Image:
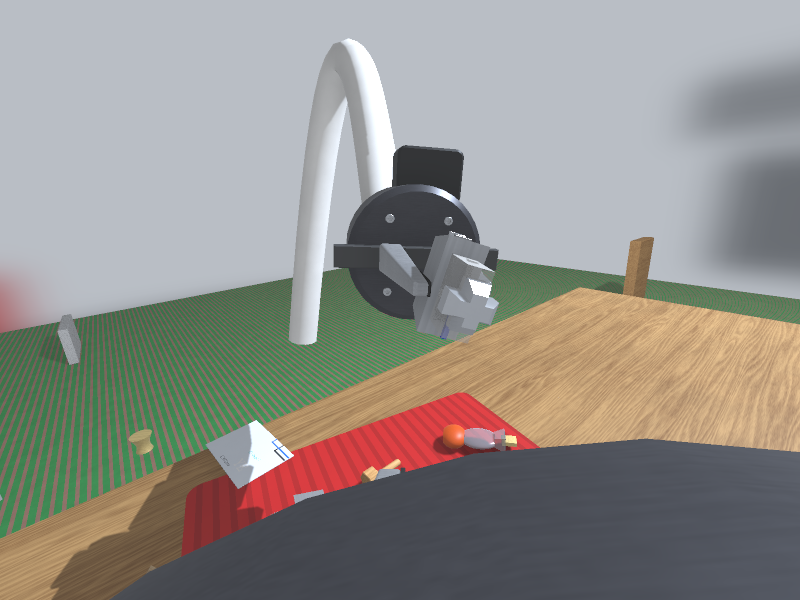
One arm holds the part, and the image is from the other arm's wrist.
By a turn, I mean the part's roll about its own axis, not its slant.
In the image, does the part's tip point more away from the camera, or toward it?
Toward
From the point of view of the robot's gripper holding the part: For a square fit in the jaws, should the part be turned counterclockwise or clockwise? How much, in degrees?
Clockwise, 14.1°
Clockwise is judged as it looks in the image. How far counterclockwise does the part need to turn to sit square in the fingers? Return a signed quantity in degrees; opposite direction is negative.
14.1
